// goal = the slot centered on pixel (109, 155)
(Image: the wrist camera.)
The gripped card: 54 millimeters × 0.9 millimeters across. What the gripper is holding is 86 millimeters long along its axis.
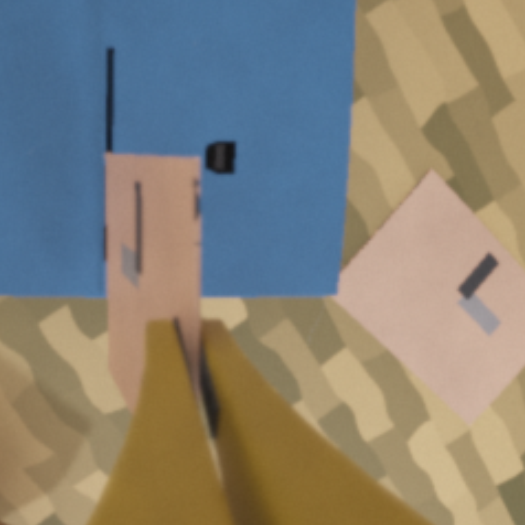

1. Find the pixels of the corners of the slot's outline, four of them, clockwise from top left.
(107, 49), (114, 49), (110, 257), (103, 257)
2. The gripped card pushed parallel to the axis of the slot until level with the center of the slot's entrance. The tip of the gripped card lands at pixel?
(107, 251)
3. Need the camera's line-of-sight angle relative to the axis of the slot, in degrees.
9 degrees
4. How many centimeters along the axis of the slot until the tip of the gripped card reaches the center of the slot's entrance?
Hard to tell when looking along the axis: roughly 0.1 to 2.2 cm. A side view would help.
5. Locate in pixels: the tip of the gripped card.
(108, 263)
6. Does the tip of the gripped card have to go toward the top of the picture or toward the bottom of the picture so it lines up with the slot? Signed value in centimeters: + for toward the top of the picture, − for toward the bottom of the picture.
2.5
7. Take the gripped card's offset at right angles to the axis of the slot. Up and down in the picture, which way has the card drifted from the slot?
Down
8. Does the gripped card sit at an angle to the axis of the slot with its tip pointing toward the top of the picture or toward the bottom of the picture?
Down
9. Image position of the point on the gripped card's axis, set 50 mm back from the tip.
(147, 303)
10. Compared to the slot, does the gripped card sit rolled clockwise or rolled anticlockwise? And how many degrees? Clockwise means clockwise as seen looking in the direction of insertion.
Anticlockwise, 1 degree
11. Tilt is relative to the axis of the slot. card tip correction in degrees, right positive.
6
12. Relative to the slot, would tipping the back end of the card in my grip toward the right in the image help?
No
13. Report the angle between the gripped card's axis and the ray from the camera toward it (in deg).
12 degrees
